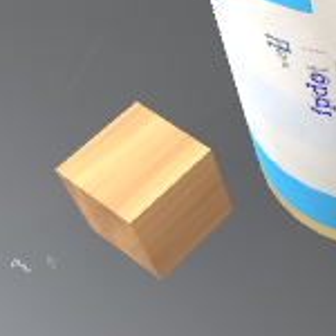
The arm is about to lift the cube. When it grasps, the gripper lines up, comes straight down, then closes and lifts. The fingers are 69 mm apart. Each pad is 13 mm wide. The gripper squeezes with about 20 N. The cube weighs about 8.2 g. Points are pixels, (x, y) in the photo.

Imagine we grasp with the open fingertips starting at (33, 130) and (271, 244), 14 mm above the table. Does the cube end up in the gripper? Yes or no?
Yes
